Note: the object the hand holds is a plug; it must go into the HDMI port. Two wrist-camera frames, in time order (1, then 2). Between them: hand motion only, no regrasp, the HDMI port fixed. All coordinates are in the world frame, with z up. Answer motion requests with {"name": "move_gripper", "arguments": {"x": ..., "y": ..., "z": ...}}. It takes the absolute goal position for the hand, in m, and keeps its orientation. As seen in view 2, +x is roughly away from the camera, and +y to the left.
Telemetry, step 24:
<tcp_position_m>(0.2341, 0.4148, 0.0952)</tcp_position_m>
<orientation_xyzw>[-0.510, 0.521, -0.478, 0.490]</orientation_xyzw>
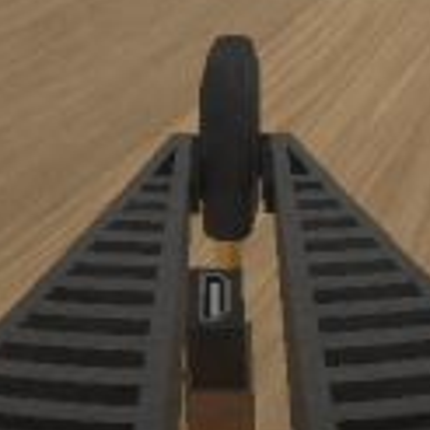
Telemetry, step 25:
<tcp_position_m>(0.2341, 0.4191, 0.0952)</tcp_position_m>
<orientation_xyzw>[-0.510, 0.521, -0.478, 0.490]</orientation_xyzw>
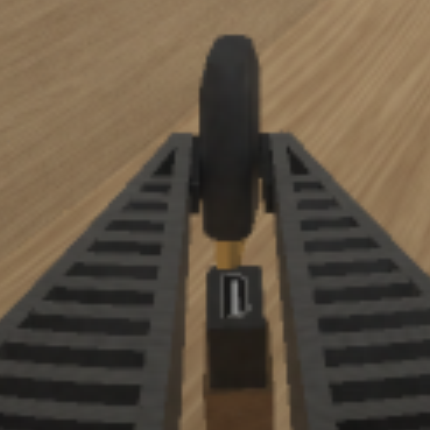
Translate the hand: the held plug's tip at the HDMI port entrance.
{"name": "move_gripper", "arguments": {"x": 0.2364, "y": 0.4191, "z": 0.0803}}

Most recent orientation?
[-0.510, 0.521, -0.478, 0.490]
